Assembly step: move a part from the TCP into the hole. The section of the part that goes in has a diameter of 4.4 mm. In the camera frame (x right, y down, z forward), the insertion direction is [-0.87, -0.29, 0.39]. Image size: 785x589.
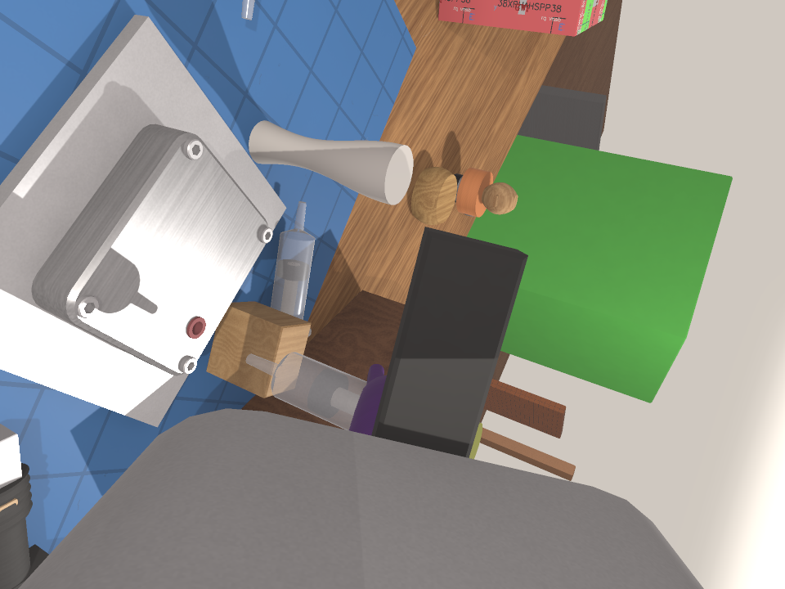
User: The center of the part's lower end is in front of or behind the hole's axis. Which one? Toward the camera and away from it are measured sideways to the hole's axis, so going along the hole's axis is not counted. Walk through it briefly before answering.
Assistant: Leading end at (249, 358), hole at (197, 328)
Gap along the axis ≈ 22.8 mm
Pushed straight in, it lands at (199, 336)
Its miss has a component of 5.5 px away from the viewer
Scale that way ≈ 1.83 px/mm
Offset = 5.5 / 1.83 = 3.0 mm
=> Behind
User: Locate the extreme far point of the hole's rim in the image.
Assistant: (201, 330)
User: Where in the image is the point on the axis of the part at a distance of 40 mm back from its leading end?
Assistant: (348, 402)
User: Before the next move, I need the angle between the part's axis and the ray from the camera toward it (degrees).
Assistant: 57°
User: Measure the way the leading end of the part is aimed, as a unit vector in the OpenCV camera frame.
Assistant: [-0.87, -0.29, 0.39]
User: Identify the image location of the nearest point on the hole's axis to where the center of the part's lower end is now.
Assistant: (248, 349)
